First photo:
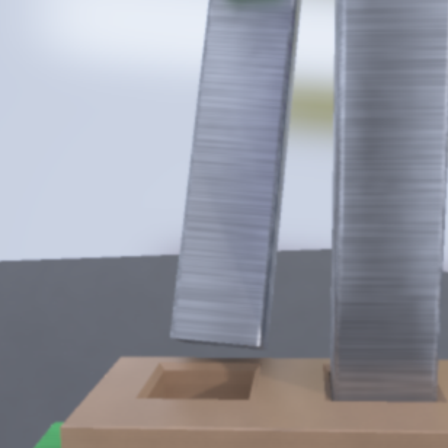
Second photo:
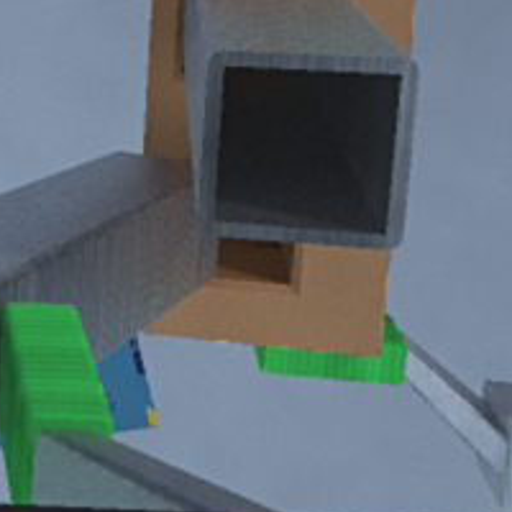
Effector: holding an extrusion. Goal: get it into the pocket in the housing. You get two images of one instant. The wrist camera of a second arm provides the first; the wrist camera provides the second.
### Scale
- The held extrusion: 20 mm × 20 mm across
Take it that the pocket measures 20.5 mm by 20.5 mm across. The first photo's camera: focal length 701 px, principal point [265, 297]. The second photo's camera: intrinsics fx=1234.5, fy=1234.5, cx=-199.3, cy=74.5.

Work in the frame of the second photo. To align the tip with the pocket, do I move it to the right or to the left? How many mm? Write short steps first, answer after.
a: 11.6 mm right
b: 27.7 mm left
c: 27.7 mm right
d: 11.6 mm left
Tip at [162, 214], pocket at [233, 226]
Gap along the axis ≈ 4.2 mm
Pushed straight in, it lands at [162, 207]
Its miss has a component of 69.3 px to the left
Scale that way ≈ 5.96 px/mm
Offset = 69.3 / 5.96 = 11.6 mm
=> a
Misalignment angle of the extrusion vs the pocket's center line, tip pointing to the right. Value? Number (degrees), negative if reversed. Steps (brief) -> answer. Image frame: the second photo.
Tip at [162, 214]
50 mm back along its center line: [42, 277]
If it were straight, that would be at [162, 327]
The difference has a component of 116.0 px to the left
At about 7.4 px/mm, that's 116.0 / 7.4 = 15.7 mm
Its rear end leans asin(15.7 / 50) = 18° that way, so its tip points to the right
=> 18
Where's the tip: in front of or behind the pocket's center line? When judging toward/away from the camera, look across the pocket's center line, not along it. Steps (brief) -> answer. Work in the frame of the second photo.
The second photo: tip at [162, 214], pocket at [233, 226]
The first photo: tip at [221, 344], pocket at [203, 379]
Let g be the gap along the axis, d the offset away from the second photo's camera, and s the offset to the right in the second photo
s ≈ -11.6 mm
In the second photo it looks -3.5 mm out along the axis: 0.31 g + 0.95 d + 0.08 s = -3.5
In the first photo it looks 7.7 mm out along the axis: 0.95 g - 0.32 s = 7.7
Solving: g = 4.2 mm, d = -4.1 mm
=> in front
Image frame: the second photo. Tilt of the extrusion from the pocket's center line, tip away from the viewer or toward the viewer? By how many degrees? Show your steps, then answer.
Tip at [162, 214]
50 mm back along its center line: [42, 277]
If it were straight, that would be at [162, 327]
The difference has a component of 45.6 px toward the viewer
At about 6.88 px/mm, that's 45.6 / 6.88 = 6.6 mm
Its rear end leans asin(6.6 / 50) = 8° that way, so its tip points away from the viewer
=> away, 8°
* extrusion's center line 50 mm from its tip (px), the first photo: [243, 130]
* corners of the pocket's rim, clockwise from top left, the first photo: [164, 364], [255, 365], [248, 397], [143, 396]
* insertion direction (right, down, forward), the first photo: [0.01, 0.98, 0.21]
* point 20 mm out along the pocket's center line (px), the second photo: [240, 265]
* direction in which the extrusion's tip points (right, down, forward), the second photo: [0.57, -0.08, 0.81]
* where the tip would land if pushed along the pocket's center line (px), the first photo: [221, 362]
